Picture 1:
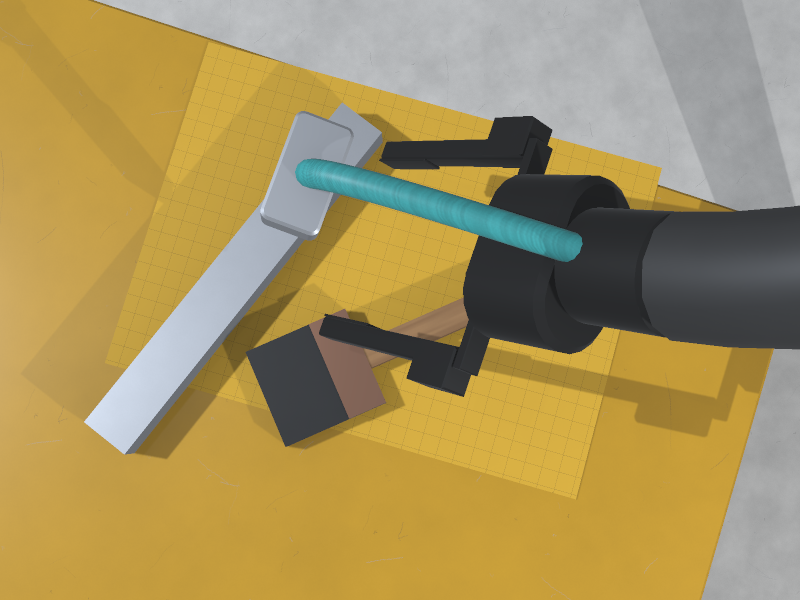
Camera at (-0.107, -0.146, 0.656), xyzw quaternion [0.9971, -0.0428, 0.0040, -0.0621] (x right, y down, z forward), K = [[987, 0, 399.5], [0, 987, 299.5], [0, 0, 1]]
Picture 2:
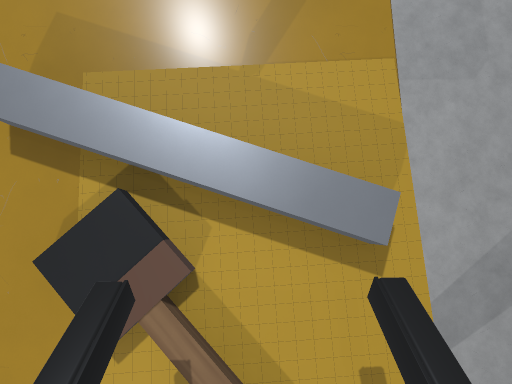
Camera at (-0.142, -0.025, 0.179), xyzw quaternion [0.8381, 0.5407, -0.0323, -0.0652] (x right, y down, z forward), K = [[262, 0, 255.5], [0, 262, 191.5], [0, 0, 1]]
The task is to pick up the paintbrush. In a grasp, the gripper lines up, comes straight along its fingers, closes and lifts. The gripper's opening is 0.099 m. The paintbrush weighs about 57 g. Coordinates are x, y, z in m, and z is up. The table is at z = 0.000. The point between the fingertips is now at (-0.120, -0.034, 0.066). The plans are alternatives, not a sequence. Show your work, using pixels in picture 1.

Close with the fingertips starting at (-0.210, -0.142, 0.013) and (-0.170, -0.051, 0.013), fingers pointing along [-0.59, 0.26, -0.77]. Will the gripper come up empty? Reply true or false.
Open fingertips: (237, 430) and (288, 286)
Their height above the table: 0.013 m
Way in: clear.
The fingers overlap it by 0.003 m from their tips.
They meet a corner or a slope.
That's too steep for friction to hold.
Answer: true

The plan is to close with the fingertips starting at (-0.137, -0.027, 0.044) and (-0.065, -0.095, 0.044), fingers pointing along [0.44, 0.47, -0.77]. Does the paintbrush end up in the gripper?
Open fingertips: (334, 238) and (457, 335)
Their height above the table: 0.044 m
Way in: clear.
Between the pads: nothing. They close 0.036 m short of it.
Answer: No
